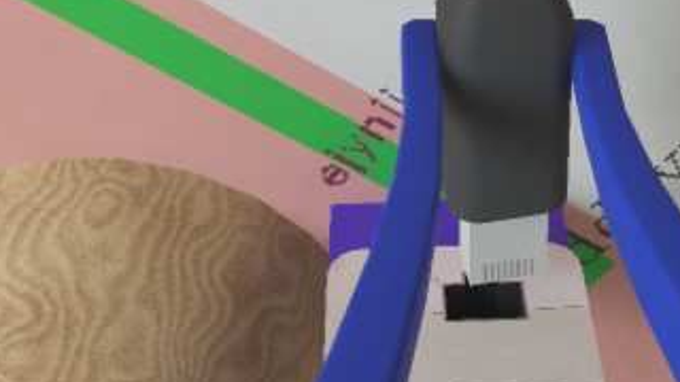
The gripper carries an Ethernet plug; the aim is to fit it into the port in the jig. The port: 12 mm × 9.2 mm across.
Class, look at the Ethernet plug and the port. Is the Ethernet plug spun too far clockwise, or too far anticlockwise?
anticlockwise

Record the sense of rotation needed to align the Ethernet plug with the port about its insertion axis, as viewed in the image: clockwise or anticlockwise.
clockwise

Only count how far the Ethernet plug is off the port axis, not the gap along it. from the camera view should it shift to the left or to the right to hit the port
to the left

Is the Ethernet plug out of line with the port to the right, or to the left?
right

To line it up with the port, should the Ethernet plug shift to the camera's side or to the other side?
the camera's side

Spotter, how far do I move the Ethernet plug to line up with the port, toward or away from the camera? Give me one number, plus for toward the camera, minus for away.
+0.9 mm

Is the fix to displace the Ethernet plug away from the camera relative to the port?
No
